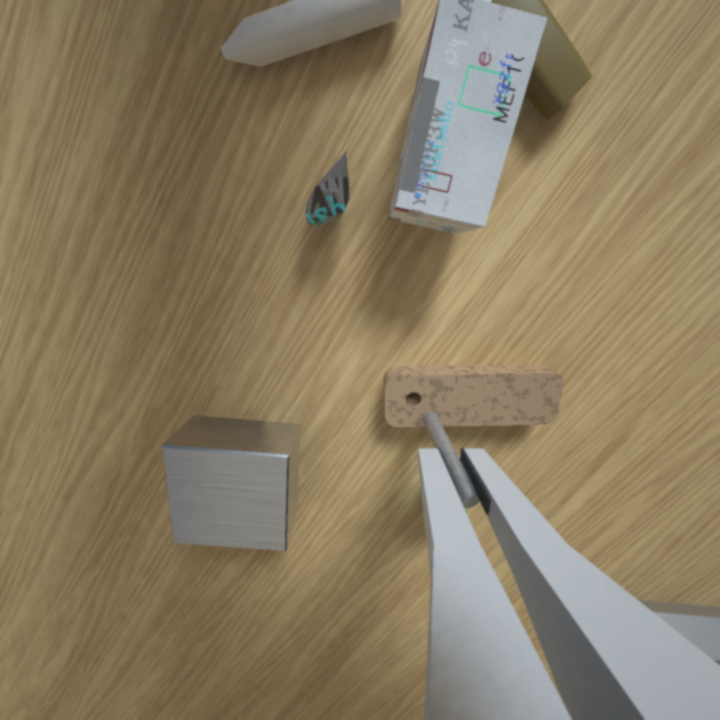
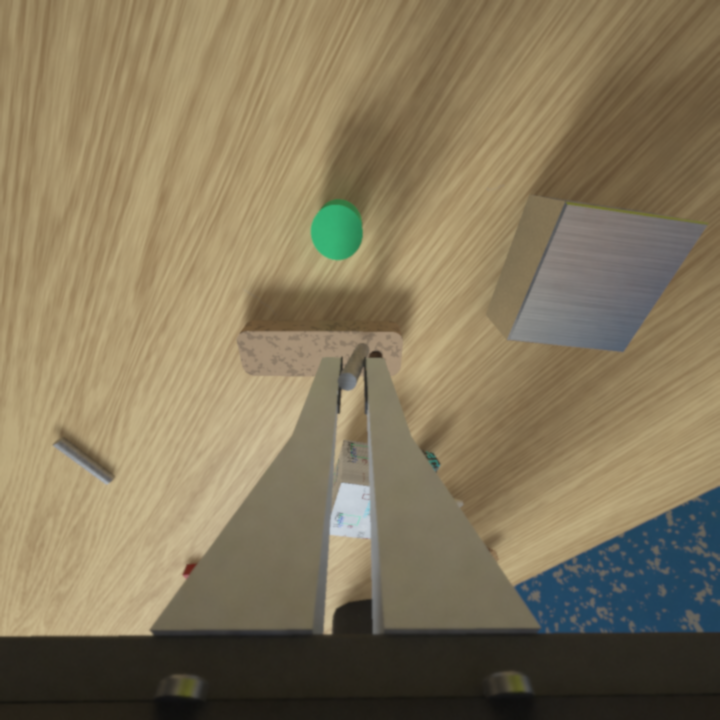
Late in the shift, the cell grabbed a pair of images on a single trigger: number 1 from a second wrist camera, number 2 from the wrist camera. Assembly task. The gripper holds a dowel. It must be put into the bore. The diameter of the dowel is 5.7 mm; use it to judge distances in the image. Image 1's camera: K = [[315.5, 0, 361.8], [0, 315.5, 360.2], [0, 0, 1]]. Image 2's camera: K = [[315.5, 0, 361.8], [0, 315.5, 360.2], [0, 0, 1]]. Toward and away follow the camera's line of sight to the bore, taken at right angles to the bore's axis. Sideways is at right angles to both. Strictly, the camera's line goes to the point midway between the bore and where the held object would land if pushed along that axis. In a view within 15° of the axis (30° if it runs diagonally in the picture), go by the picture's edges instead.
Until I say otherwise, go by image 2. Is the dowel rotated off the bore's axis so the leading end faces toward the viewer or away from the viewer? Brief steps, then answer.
Leading end at [362, 349]
30 mm back along its center line: [350, 375]
If it were straight, that would be at [363, 397]
The difference has a component of 20.0 px toward the viewer
At about 2.55 px/mm, that's 20.0 / 2.55 = 7.8 mm
Its back end leans asin(7.8 / 30) = 15° that way, so its leading end points away from the viewer
Final answer: away

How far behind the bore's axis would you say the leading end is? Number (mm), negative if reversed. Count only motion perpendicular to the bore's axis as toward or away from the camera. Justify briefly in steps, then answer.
Image 2: leading end at [362, 349], bore at [375, 356]
Image 1: leading end at [429, 417], bore at [413, 399]
Let g be the gap along the axis, d the offset away from image 2's camera, and s the offset to the right in image 2
s ≈ -5.3 mm
In image 2 it looks -3.3 mm out along the axis: 0.53 g + 0.85 d + 0.03 s = -3.3
In image 1 it looks 8.3 mm out along the axis: 0.45 g - 0.86 d - 0.24 s = 8.3
Solving: g = 3.9 mm, d = -6.1 mm
Final answer: -6.1

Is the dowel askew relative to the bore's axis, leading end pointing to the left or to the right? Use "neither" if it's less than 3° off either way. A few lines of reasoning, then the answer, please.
Leading end at [362, 349]
30 mm back along its center line: [350, 375]
If it were straight, that would be at [363, 397]
The difference has a component of 12.0 px to the left
At about 3.18 px/mm, that's 12.0 / 3.18 = 3.8 mm
Its back end leans asin(3.8 / 30) = 7° that way, so its leading end points to the right
Final answer: right
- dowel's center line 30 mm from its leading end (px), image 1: [462, 486]
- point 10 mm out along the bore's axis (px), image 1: [417, 411]
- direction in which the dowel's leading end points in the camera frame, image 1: [-0.15, -0.53, 0.83]
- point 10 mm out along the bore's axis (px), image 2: [377, 370]
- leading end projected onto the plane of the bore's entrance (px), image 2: [362, 344]
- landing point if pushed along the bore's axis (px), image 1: [427, 412]

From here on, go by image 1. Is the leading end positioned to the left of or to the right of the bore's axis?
right

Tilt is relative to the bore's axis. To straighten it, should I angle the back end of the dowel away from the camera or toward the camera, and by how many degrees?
Toward the camera, 17 degrees
